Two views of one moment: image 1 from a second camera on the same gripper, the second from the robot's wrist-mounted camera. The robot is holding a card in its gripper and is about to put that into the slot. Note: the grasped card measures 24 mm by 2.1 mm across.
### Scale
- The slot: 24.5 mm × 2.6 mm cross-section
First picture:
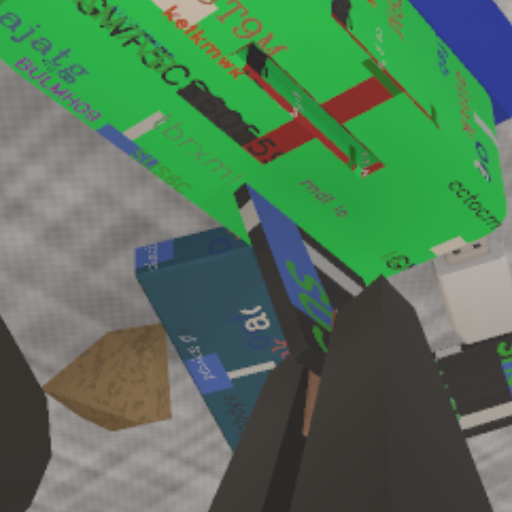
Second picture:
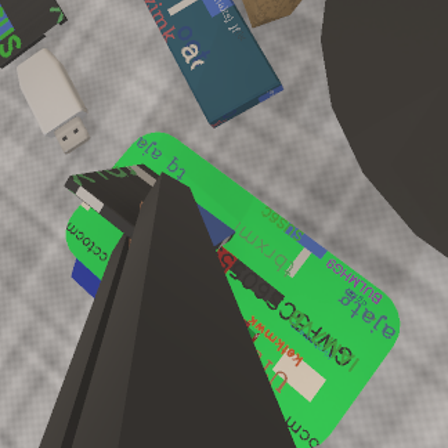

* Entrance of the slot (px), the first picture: (311, 114)
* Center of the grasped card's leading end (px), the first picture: (300, 237)
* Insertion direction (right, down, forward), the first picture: [0.00, -0.76, 0.65]
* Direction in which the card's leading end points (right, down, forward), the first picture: [-0.27, -0.51, 0.81]
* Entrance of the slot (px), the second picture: (202, 297)
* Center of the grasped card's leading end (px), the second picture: (186, 200)
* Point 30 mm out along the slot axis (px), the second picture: (180, 276)
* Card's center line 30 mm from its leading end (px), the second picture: (126, 222)
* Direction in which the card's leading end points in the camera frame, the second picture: [0.37, 0.00, 0.93]
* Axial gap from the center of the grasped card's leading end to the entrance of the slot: 3.8 mm
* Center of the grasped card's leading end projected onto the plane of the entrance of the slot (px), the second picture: (188, 205)
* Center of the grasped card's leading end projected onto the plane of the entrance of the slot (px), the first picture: (301, 214)
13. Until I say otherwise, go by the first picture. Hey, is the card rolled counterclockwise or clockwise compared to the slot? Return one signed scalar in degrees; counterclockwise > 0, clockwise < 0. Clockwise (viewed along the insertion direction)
+1
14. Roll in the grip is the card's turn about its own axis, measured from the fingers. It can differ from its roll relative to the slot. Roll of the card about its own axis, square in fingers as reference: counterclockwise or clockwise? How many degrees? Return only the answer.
0°
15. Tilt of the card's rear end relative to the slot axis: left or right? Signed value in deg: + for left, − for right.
-15
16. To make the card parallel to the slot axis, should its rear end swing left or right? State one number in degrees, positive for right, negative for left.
-15
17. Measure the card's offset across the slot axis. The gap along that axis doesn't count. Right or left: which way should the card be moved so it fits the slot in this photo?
right
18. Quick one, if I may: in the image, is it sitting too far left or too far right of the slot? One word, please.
left
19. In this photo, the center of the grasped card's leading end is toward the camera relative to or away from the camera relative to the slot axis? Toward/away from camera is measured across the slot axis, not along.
Away
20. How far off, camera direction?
19.1 mm too far from the camera.
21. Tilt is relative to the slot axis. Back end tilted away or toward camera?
toward
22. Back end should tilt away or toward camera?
away
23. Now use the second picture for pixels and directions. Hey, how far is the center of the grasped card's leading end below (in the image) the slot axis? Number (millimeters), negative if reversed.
-19.0
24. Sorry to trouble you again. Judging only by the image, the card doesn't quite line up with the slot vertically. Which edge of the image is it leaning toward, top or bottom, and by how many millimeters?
Top, 19.0 mm
